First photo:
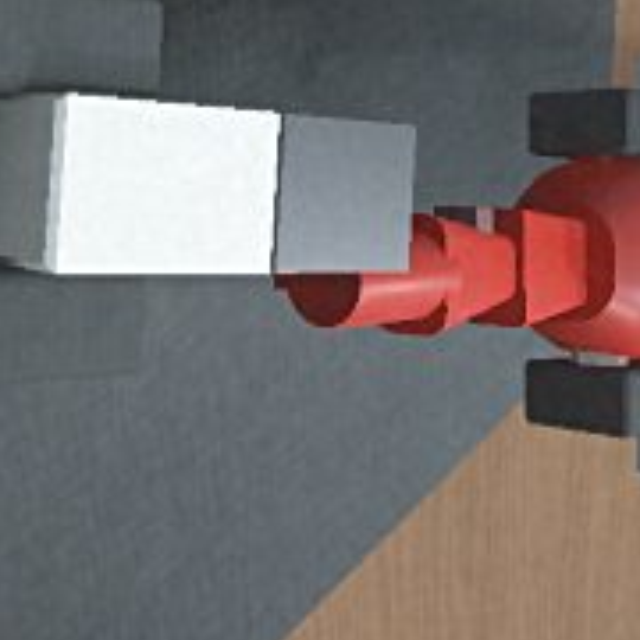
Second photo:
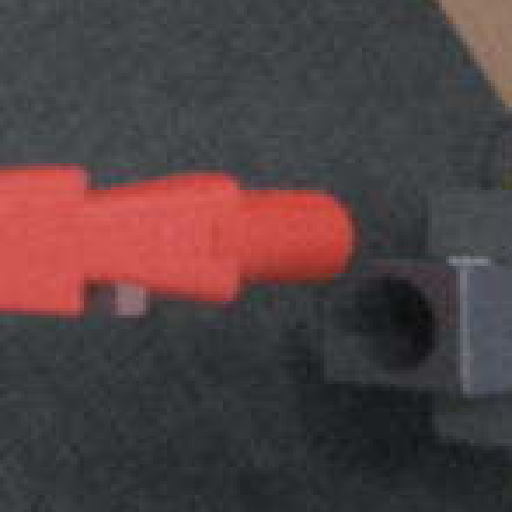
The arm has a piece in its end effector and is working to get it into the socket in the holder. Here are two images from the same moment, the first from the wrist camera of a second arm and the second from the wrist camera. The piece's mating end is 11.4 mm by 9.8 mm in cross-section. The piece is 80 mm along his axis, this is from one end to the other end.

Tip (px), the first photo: x=322, y=280
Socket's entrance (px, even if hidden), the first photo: x=348, y=192
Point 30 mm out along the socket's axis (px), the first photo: x=537, y=201
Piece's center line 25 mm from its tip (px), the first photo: x=450, y=270
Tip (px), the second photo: x=317, y=237
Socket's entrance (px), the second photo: x=389, y=325
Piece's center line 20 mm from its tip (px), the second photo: x=177, y=238
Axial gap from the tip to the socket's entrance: 4 mm
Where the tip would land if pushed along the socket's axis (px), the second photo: x=336, y=237
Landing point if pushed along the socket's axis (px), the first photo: x=297, y=281

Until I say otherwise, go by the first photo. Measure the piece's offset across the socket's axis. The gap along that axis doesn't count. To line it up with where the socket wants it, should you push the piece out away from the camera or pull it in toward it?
Pull in

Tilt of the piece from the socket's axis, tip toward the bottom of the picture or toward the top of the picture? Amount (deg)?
2° down

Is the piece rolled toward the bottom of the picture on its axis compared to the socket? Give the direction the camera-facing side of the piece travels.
No

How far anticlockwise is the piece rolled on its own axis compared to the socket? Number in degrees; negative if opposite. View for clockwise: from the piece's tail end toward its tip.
-4

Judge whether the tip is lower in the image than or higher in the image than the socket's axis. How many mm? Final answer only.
9 mm lower

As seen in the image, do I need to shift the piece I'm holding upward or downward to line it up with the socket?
upward

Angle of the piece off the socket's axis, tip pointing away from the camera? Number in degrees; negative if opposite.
-9
